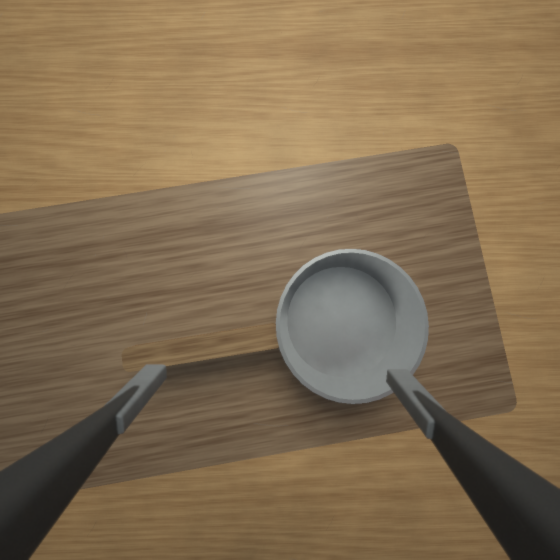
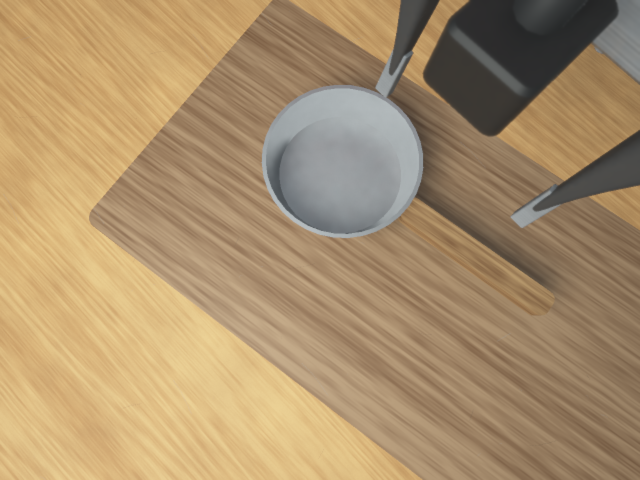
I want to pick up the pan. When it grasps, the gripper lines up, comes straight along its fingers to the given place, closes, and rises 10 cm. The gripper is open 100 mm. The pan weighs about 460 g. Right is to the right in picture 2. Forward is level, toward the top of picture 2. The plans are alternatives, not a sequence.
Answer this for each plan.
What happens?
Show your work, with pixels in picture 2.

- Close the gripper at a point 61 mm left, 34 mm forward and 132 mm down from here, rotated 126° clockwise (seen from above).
Open fingertips: (280, 180) and (390, 166)
Their height above the table: 22 mm
Way in: a finger hits the pan at (270, 183).
Answer: A finger hits the pan on the way in.

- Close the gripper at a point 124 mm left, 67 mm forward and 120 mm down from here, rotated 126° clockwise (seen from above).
Open fingertips: (207, 140) and (320, 126)
Their height above the table: 34 mm
Way in: clear.
The fingers overlap it by 8 mm from their tips.
Width at the pads: 10 mm
Once gripped, the pads press on it about 30° from head-on.
Weight: about 460 g
Center of mass: (351, 177)
That's more twist than the pads can resist.
Answer: It swings in the fingers, since they grip too far from its center of mass.
